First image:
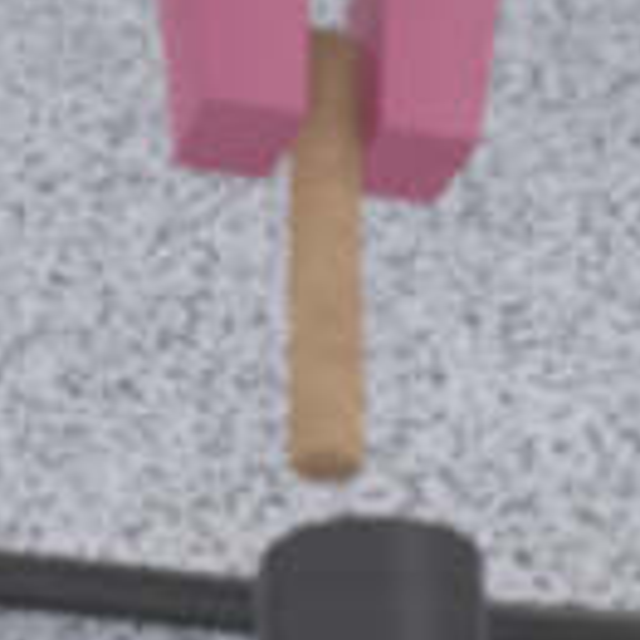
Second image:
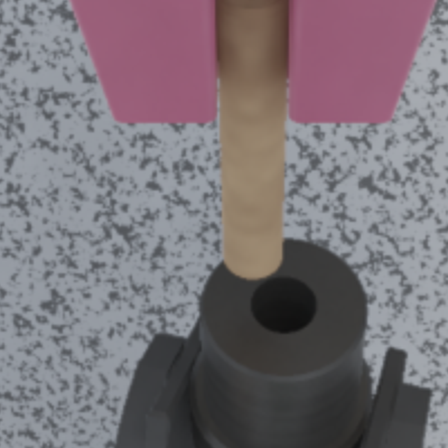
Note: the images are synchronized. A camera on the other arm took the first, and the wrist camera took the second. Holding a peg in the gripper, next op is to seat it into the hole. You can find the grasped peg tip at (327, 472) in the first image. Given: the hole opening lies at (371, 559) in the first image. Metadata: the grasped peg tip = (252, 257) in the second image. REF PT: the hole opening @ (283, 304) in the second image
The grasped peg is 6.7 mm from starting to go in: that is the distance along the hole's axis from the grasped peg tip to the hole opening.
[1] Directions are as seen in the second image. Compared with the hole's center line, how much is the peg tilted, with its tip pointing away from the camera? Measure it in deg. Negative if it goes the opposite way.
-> 0

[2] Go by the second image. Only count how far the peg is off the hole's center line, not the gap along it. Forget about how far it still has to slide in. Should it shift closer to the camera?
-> Yes

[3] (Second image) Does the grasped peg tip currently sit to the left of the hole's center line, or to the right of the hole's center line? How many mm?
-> left, 3.0 mm

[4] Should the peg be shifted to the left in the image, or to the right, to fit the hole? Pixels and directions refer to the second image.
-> It should be shifted to the right.
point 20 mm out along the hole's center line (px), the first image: (367, 306)
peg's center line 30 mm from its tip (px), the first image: (324, 110)
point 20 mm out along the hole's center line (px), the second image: (287, 176)
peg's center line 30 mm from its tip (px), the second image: (252, 33)
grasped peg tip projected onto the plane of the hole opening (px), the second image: (252, 297)
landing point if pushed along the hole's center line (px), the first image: (327, 559)

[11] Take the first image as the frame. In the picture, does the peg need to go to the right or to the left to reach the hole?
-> It needs to go to the right.

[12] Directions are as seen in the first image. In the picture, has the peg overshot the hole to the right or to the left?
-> It has overshot to the left.
